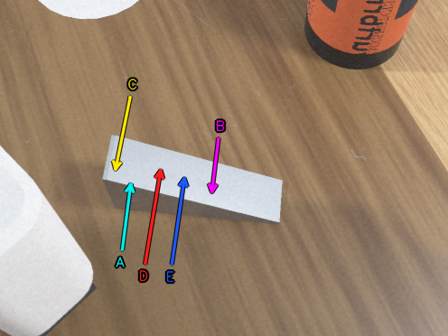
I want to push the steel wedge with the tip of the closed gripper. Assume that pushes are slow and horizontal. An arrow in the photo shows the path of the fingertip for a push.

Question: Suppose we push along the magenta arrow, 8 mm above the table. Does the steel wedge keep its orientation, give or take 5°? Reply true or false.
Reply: false
